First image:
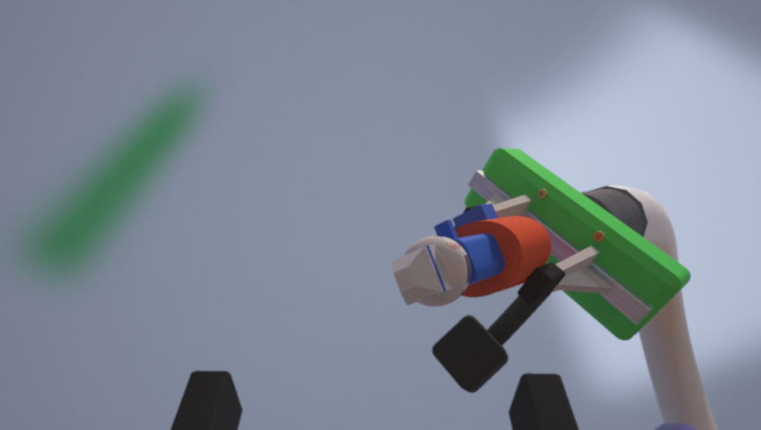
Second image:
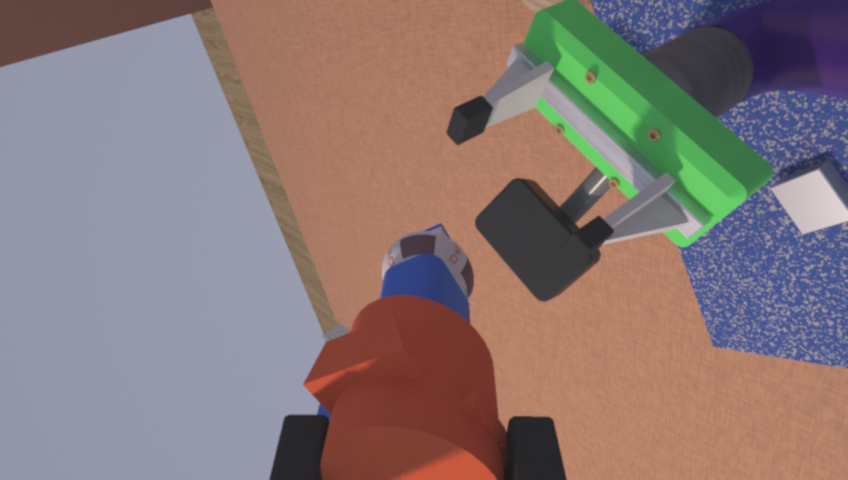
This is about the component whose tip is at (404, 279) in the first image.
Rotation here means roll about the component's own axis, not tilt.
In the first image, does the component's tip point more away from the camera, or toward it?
Toward

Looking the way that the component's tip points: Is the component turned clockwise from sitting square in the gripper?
No

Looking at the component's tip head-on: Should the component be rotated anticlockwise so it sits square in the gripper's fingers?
Yes
